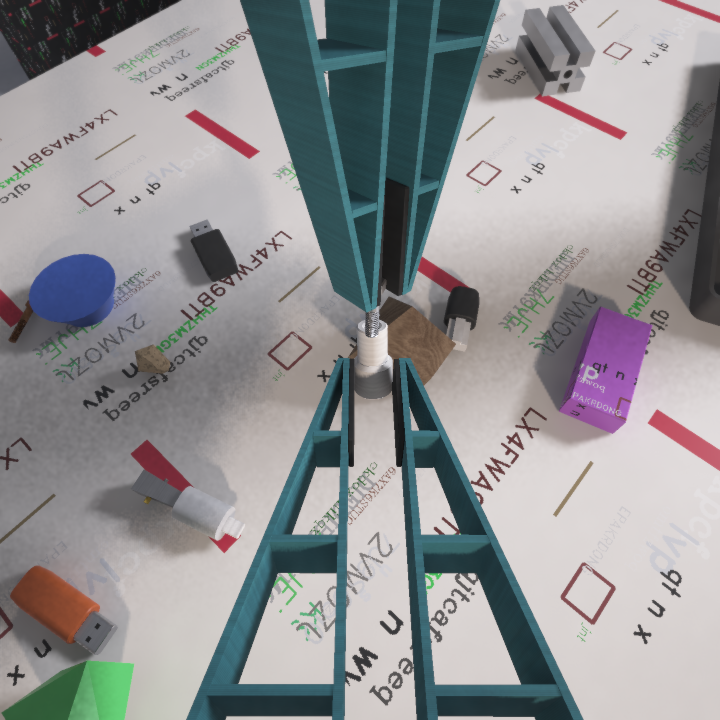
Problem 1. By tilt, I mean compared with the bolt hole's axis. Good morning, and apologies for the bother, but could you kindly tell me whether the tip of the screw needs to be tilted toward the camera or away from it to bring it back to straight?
Toward

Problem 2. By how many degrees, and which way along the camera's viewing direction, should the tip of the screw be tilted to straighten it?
7° toward the camera

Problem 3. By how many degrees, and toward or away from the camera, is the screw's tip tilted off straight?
7 degrees, away from the camera.

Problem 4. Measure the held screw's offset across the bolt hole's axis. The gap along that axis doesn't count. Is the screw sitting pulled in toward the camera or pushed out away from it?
Pulled in toward the camera, 5.7 mm.
